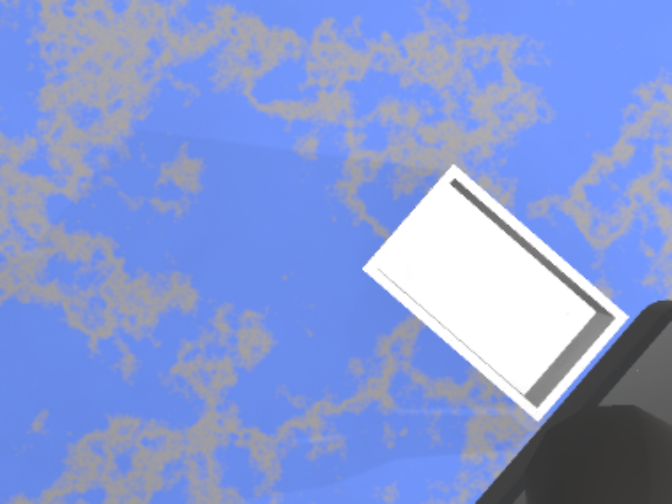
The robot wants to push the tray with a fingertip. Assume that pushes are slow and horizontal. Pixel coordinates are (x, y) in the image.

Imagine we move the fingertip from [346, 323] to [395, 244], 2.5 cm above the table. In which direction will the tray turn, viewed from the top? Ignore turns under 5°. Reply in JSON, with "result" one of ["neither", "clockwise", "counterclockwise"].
{"result": "clockwise"}
